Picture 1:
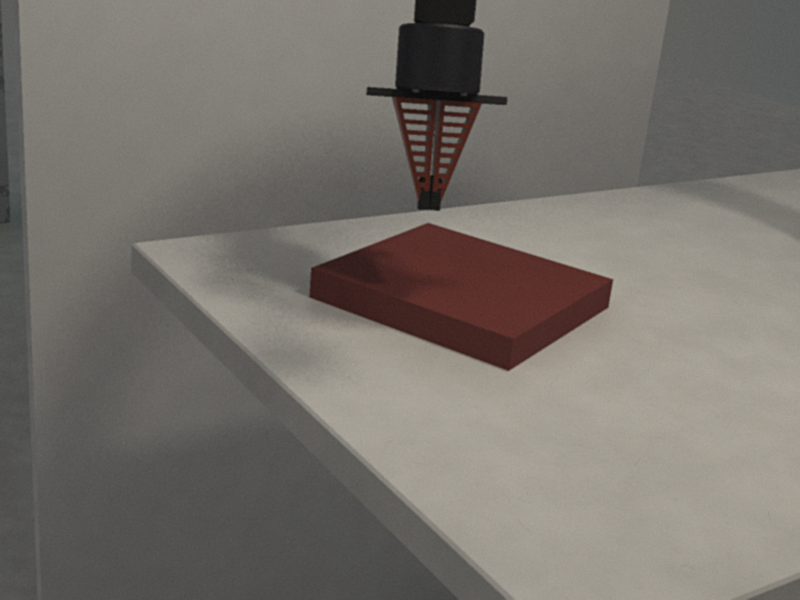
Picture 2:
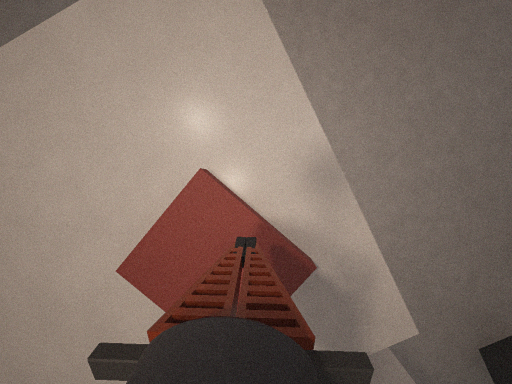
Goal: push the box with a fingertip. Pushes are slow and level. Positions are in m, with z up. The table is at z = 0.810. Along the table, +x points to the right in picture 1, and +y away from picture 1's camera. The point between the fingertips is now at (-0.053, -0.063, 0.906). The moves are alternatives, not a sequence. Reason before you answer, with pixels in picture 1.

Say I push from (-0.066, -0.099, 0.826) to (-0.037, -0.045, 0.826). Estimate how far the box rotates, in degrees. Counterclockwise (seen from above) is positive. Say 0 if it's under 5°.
Center of mass: (463, 288)
Path: (401, 329) to (438, 303)
Looking along the push, its line passes 0.002 m right of the center of mass.
That leaves almost no lever to turn it.
Answer: 0

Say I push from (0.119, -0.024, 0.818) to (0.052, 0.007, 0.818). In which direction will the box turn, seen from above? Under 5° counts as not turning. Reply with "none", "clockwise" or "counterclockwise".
Center of mass: (463, 288)
Path: (633, 319) to (544, 297)
Looking along the push, its line passes 0.033 m right of the center of mass.
Pushing on the right turns it counterclockwise.
Answer: counterclockwise

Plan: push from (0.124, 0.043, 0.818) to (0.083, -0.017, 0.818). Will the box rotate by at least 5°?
Center of mass: (463, 288)
Path: (623, 288) to (585, 312)
Looking along the push, its line passes 0.090 m left of the center of mass.
Pushing on the left turns it clockwise.
Answer: Yes.

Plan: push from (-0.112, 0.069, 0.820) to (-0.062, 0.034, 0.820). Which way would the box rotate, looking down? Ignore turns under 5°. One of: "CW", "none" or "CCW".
Center of mass: (463, 288)
Path: (346, 251) to (404, 270)
The line of the push goes through the center of mass.
That leaves almost no lever to turn it.
Answer: none

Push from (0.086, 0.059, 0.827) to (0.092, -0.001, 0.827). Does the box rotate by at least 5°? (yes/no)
Center of mass: (463, 288)
Path: (577, 268) to (596, 295)
Looking along the push, its line passes 0.106 m left of the center of mass.
Pushing on the left turns it clockwise.
Answer: yes

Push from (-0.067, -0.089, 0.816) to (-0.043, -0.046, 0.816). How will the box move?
Center of mass: (463, 288)
Path: (398, 336) to (429, 315)
Looking along the push, its line passes 0.002 m left of the center of mass.
That leaves almost no lever to turn it.
Answer: It slides along with almost no turn.

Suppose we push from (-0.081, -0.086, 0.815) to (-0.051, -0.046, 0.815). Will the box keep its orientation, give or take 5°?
Center of mass: (463, 288)
Path: (379, 334) to (418, 316)
Looking along the push, its line passes 0.002 m left of the center of mass.
That leaves almost no lever to turn it.
Answer: Yes

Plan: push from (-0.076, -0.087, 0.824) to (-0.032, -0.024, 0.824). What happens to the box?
Center of mass: (463, 288)
Path: (386, 324) to (443, 297)
The line of the push goes through the center of mass.
That leaves almost no lever to turn it.
Answer: It slides along with almost no turn.
